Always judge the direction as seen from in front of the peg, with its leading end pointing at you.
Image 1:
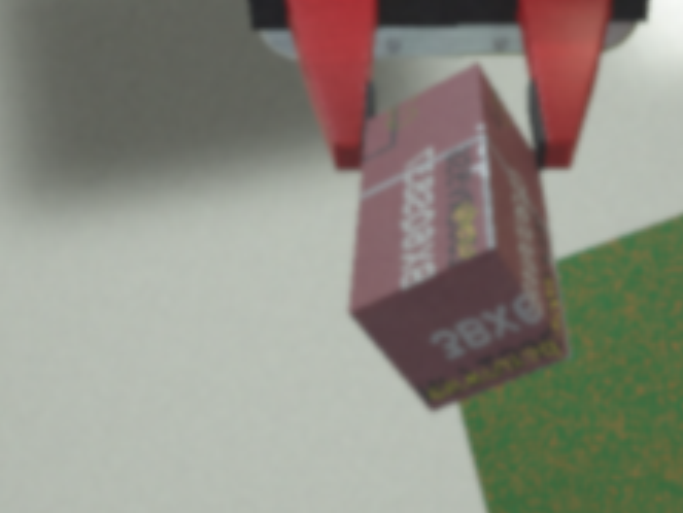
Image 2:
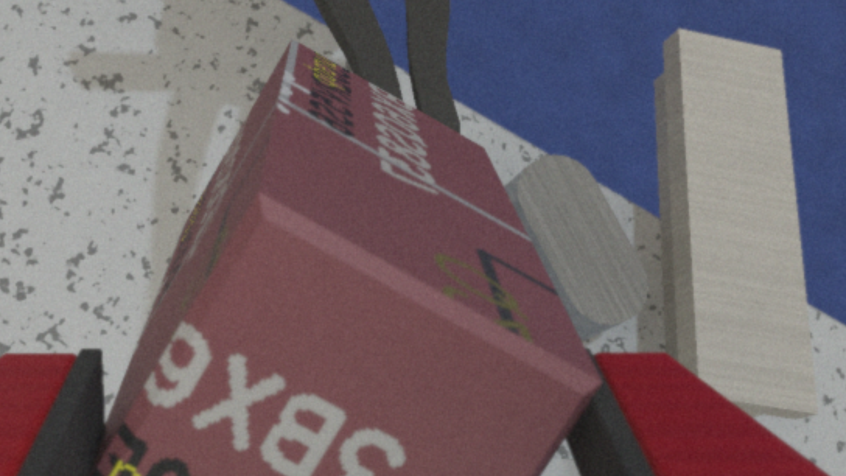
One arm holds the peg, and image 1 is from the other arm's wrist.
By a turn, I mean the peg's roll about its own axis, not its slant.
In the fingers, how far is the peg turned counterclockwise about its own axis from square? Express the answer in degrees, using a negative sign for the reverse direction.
30.2
